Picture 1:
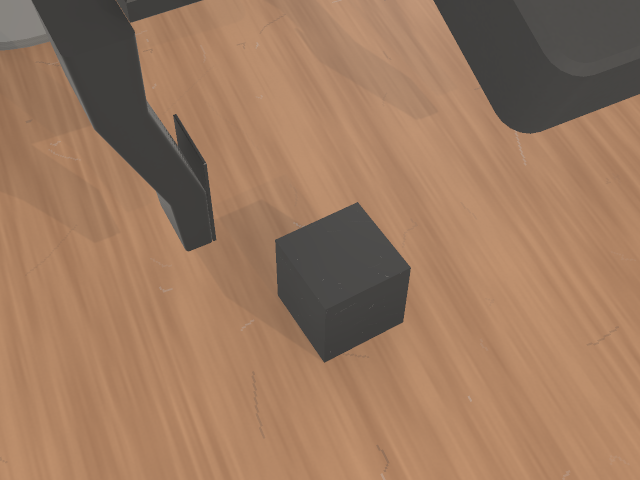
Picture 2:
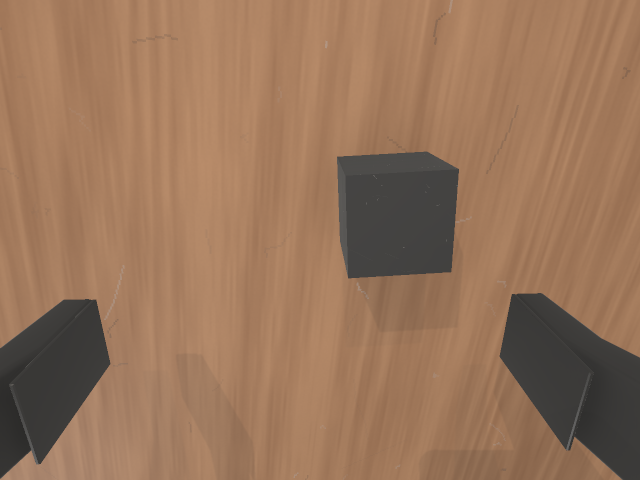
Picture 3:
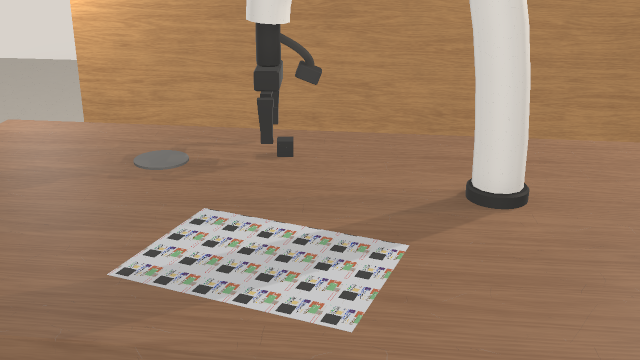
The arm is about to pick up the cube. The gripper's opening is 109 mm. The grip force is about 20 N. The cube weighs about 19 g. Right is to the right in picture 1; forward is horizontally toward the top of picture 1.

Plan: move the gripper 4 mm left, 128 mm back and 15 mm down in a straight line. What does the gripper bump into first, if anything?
Nothing
